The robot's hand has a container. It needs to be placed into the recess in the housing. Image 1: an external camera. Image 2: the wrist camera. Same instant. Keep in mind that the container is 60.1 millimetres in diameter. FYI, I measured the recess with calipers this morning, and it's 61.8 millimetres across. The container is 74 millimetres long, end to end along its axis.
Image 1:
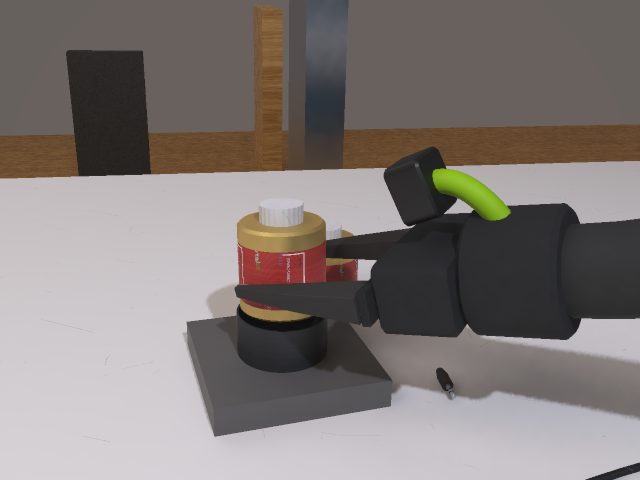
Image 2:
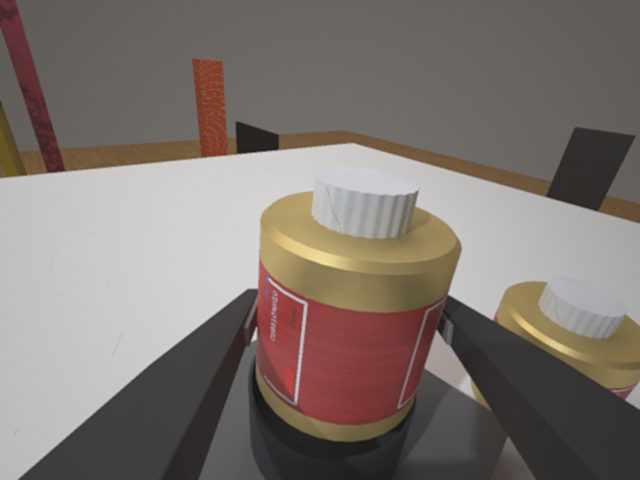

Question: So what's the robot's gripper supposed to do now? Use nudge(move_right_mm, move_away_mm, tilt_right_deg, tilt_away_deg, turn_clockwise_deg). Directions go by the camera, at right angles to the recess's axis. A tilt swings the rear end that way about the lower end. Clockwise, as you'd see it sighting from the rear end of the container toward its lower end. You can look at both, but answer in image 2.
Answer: nudge(-0.8, -0.1, -1, -3, 0)
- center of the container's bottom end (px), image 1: [283, 305]
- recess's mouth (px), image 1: [282, 309]
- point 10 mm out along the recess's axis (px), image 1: [282, 296]
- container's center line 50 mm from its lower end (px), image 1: [281, 237]
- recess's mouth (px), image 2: [332, 373]
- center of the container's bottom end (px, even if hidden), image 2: [335, 368]
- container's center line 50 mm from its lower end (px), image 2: [354, 253]
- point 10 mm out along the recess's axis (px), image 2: [334, 354]
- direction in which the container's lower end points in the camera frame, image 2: [-0.10, 0.90, 0.42]
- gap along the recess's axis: 3.1 mm
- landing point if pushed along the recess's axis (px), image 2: [334, 373]
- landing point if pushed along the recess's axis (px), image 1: [283, 309]

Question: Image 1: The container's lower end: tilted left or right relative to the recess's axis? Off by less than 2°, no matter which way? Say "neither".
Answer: neither
